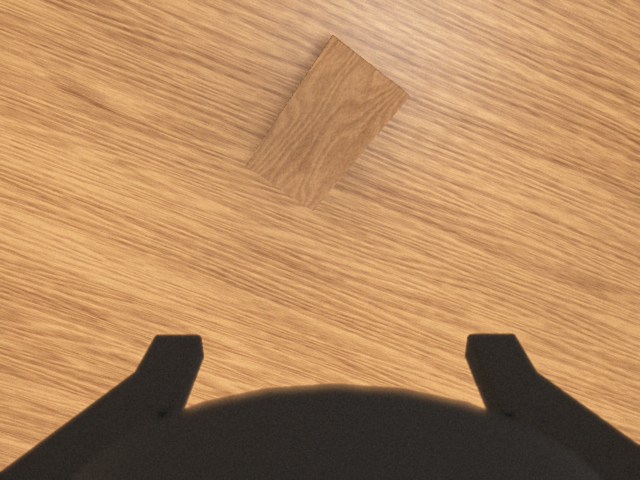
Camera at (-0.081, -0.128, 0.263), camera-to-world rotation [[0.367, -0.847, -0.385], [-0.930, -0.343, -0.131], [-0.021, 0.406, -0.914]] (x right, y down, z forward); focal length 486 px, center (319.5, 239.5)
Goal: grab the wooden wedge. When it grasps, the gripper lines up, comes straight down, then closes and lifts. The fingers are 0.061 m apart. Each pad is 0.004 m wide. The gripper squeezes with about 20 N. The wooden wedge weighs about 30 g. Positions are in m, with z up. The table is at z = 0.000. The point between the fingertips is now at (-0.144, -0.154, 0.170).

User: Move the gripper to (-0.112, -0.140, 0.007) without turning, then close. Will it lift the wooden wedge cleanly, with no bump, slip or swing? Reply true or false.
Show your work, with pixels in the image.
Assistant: Open fingertips: (270, 96) and (389, 94)
Their height above the table: 0.007 m
Way in: a finger hits the wooden wedge at (405, 92).
Answer: false
